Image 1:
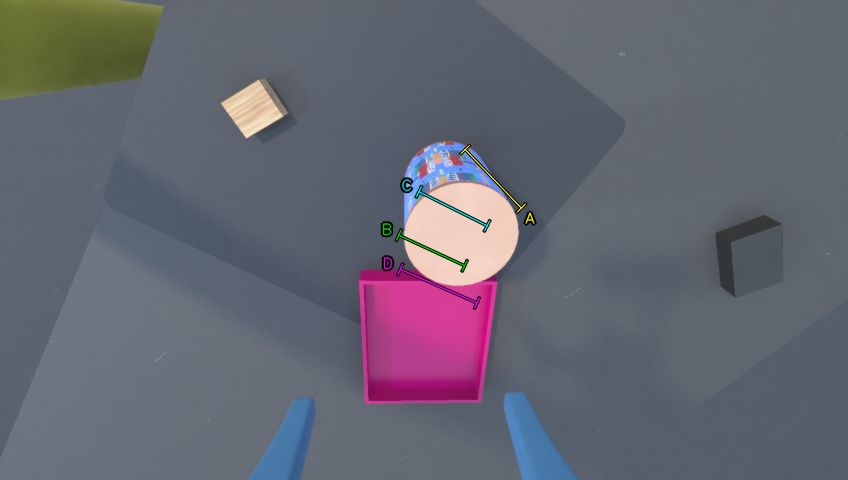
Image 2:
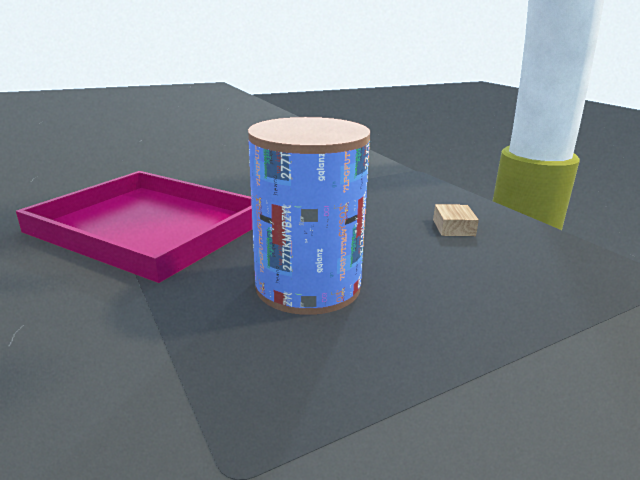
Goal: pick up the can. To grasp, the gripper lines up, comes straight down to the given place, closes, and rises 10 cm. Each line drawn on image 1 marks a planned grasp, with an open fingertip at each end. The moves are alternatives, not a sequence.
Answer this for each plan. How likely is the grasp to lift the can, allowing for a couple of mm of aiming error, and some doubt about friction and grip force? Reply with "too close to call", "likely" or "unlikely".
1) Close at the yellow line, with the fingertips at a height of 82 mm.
unlikely
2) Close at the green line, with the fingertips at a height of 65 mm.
unlikely
